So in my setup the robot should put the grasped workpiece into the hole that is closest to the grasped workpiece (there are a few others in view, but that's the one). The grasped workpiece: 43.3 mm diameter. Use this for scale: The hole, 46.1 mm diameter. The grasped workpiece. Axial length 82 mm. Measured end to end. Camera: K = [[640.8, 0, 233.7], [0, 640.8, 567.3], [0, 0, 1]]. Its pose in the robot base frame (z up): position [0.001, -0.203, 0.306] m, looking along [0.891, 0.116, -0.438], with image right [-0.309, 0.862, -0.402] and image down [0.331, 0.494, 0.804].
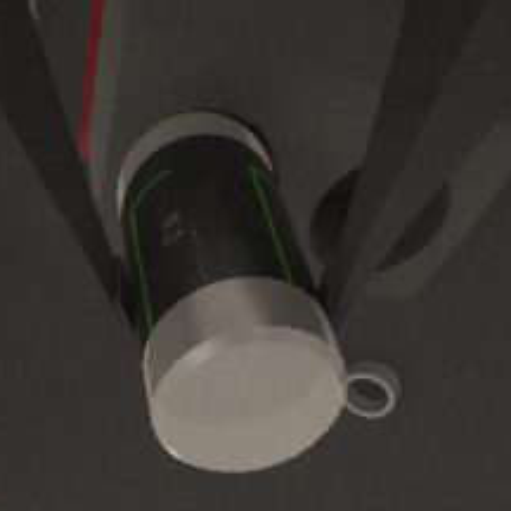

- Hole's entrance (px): (201, 186)
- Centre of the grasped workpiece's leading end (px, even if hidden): (195, 194)
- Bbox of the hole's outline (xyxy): [122, 109, 279, 248]
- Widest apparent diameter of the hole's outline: 157 px
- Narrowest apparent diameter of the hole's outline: 138 px
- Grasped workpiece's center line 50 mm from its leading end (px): (226, 315)
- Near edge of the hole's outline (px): (192, 109)
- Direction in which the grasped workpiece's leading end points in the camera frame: [-0.18, -0.86, 0.48]
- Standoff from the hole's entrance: 11 mm
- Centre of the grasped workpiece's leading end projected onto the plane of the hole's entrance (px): (191, 164)
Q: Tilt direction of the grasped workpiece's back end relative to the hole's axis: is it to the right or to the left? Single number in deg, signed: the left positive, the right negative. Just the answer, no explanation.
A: -4
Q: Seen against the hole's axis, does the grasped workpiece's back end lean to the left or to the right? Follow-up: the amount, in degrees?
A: Right, 4 deg
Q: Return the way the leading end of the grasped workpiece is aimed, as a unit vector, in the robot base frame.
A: [0.20, -0.52, -0.83]
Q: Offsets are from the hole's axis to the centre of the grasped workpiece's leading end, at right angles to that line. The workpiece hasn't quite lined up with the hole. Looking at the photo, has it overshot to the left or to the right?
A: It has overshot to the left.
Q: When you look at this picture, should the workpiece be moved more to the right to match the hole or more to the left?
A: right
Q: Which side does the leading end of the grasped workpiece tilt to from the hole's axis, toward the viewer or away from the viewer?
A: Away
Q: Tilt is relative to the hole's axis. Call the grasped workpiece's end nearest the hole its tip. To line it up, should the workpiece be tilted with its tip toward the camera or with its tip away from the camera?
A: Tilt it 11° with its tip toward the camera.
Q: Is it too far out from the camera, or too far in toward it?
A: Too far in toward the camera, 8 mm.
